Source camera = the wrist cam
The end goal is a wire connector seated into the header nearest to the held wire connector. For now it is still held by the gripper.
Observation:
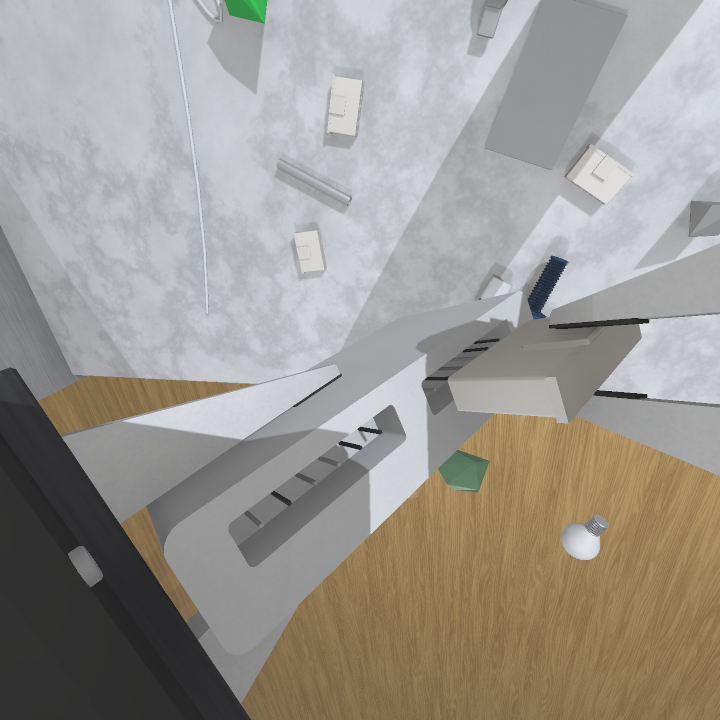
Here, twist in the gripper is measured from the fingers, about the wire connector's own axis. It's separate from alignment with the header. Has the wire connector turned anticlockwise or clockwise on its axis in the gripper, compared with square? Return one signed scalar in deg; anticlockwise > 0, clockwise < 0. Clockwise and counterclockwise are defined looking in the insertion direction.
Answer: 24
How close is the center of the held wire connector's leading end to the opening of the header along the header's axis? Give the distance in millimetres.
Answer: 5.0 mm
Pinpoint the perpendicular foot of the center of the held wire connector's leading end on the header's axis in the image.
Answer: (490, 361)
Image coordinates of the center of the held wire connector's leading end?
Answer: (496, 361)
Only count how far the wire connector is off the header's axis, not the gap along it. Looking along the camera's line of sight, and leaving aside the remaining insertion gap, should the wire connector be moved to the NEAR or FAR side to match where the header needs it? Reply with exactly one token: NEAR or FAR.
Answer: NEAR
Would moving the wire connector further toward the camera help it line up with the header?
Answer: Yes
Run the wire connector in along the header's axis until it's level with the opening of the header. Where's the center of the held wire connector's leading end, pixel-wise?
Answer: (480, 362)
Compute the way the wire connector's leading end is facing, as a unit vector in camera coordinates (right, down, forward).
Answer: [-0.58, 0.05, 0.81]
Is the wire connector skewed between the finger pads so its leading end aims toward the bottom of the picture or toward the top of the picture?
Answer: down
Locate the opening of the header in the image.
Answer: (474, 362)
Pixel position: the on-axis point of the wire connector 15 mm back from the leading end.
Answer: (555, 357)
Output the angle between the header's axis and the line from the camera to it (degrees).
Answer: 52
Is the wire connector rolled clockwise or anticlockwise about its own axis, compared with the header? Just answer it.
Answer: clockwise
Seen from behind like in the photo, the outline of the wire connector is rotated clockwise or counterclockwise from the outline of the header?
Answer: clockwise
